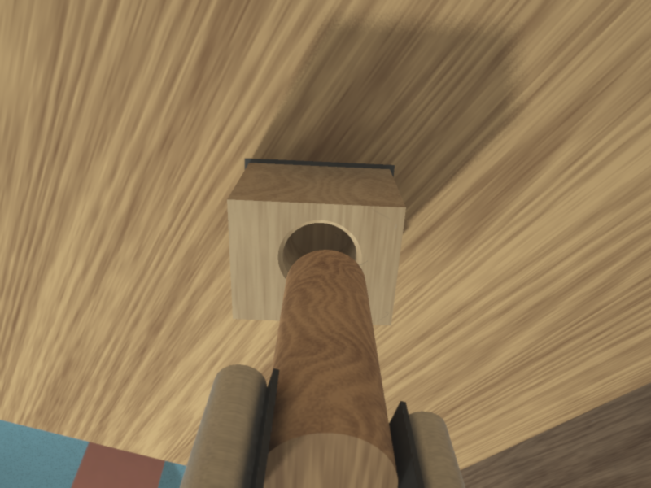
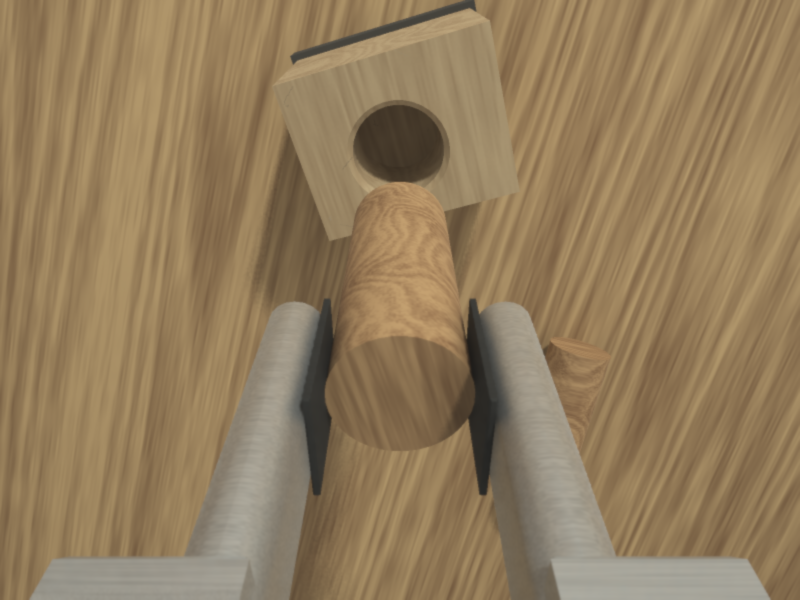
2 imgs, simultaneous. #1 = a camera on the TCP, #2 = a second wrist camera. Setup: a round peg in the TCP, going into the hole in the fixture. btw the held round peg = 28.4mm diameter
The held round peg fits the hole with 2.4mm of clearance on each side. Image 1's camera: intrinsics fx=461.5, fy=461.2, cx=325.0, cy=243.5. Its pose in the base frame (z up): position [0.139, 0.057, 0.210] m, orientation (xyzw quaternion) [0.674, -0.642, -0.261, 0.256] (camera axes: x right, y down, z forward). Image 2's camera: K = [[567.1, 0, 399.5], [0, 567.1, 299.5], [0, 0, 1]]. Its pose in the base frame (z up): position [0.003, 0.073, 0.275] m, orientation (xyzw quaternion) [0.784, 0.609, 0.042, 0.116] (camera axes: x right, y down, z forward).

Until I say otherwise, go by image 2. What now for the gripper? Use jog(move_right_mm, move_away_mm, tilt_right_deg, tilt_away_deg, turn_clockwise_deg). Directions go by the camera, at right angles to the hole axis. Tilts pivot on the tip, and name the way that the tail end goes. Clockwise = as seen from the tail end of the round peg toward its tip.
jog(-0.2, -10.6, 0, -1, 0)
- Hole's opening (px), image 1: [319, 259]
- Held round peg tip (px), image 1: [325, 285]
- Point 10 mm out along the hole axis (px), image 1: [319, 269]
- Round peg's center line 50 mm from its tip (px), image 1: [325, 383]
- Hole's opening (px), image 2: [398, 153]
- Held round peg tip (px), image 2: [400, 226]
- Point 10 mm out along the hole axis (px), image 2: [398, 161]
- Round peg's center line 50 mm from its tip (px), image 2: [400, 313]
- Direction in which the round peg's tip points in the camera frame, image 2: [0.00, -0.52, 0.85]
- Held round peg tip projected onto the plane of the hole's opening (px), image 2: [399, 181]
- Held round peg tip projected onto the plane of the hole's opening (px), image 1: [326, 238]

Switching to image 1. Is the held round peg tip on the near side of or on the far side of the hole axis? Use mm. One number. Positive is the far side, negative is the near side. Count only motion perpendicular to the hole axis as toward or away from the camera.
-10

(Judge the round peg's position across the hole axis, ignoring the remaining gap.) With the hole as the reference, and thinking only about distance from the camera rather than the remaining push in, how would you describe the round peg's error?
Closer to the camera than the target
